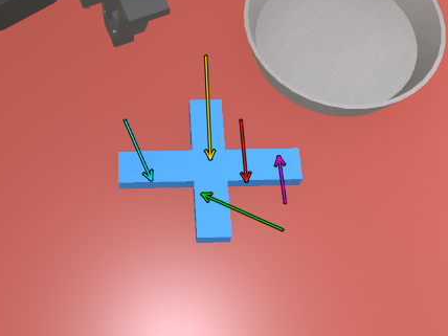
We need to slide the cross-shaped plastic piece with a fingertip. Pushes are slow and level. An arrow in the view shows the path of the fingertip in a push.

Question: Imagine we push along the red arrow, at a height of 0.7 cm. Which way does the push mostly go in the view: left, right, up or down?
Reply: down

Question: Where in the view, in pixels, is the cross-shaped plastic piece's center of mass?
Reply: (209, 168)

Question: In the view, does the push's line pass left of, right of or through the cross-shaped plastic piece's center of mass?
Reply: Right of it

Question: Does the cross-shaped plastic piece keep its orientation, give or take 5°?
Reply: No
